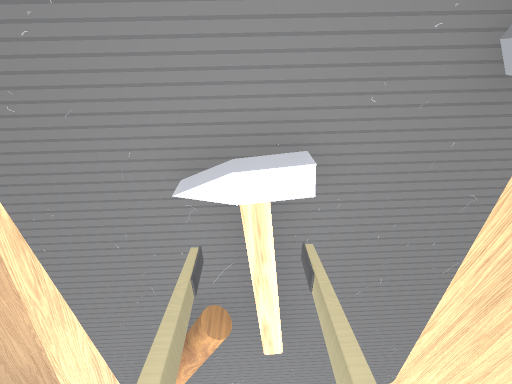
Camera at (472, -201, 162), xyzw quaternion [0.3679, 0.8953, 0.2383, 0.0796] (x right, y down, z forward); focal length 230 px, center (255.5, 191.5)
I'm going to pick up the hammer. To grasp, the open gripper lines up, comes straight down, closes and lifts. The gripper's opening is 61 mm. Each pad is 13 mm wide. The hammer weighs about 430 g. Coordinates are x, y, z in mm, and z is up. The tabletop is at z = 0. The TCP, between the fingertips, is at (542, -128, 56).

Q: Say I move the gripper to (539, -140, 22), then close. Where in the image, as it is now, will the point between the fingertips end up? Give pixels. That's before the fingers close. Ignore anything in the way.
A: (242, 207)

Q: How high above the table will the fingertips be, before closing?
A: 22 mm

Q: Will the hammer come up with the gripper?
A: No.

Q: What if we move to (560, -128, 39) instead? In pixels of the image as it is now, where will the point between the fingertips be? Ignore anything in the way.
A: (234, 248)

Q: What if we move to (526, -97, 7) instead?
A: (291, 218)

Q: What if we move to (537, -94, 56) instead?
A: (293, 275)

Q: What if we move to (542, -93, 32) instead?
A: (284, 253)

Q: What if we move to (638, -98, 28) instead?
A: (199, 304)

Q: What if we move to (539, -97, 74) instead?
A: (293, 298)

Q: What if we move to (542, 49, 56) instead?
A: (390, 354)
